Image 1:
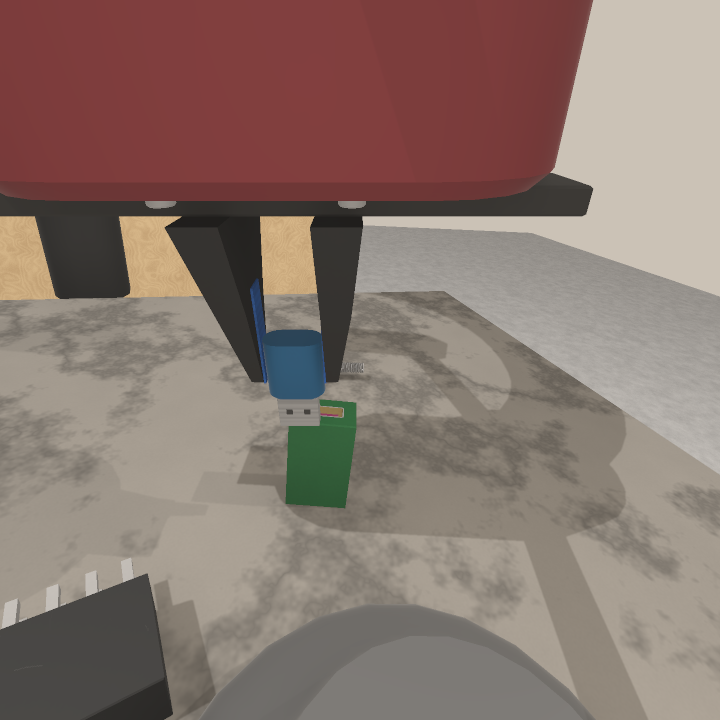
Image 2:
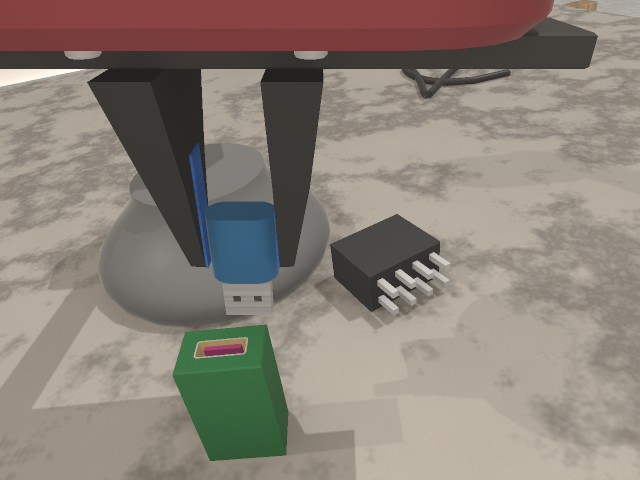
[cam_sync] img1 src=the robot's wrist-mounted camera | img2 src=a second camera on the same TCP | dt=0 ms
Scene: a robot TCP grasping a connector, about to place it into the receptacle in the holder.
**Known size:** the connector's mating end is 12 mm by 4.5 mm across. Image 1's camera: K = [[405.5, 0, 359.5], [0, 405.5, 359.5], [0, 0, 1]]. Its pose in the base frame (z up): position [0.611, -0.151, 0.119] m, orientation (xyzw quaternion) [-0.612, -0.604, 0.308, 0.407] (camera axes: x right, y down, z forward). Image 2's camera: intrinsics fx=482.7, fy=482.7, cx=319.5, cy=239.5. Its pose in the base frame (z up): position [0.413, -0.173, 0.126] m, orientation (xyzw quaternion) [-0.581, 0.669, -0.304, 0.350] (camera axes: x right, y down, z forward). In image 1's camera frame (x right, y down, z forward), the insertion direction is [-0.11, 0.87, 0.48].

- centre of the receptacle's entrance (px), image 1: (324, 411)
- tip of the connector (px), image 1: (300, 421)
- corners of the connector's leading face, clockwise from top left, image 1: (282, 417), (320, 417), (319, 426), (280, 426)
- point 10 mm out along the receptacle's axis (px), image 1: (326, 386)
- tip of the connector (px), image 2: (250, 310)
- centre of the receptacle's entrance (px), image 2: (221, 347)
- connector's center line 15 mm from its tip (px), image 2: (245, 263)
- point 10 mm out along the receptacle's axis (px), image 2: (211, 319)
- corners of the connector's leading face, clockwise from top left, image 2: (228, 304), (273, 304), (272, 315), (226, 315)
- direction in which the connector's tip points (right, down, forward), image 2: [0.00, 0.85, 0.53]
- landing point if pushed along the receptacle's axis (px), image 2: (252, 317)
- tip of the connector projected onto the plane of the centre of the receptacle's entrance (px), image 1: (300, 428)
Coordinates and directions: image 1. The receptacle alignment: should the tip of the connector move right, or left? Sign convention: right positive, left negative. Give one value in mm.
+7
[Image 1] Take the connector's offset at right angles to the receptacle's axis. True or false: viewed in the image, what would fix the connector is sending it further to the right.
True
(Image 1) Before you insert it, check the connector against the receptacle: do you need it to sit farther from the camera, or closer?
Farther
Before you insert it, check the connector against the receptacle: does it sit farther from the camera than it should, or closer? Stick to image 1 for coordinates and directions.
Closer
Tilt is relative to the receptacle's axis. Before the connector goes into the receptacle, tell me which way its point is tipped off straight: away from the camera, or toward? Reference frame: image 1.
Away
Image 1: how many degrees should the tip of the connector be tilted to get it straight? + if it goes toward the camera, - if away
+3°
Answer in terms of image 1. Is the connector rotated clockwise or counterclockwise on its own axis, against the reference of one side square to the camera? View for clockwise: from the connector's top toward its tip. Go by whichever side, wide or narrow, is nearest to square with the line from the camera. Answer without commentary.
clockwise
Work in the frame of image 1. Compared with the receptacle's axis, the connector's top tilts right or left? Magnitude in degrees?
7° left
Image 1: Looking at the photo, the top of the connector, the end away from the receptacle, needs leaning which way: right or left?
right
